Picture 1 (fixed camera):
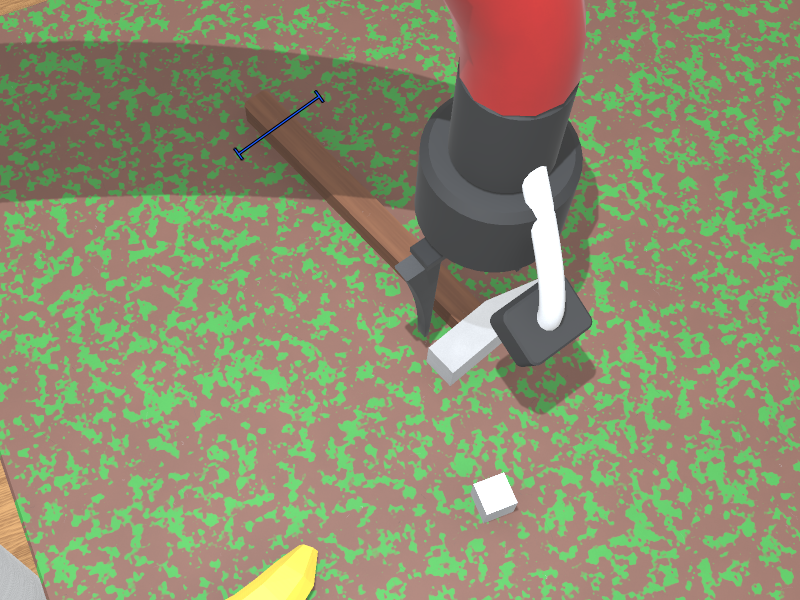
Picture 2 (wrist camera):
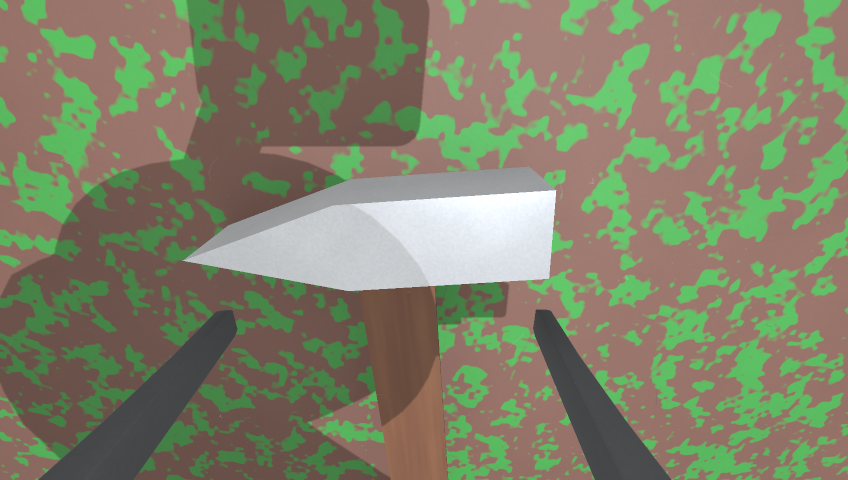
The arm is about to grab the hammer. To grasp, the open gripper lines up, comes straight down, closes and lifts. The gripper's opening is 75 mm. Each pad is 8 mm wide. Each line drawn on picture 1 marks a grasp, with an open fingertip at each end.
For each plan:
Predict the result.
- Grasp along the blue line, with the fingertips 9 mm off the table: It swings in the fingers, since they grip too far from its center of mass.
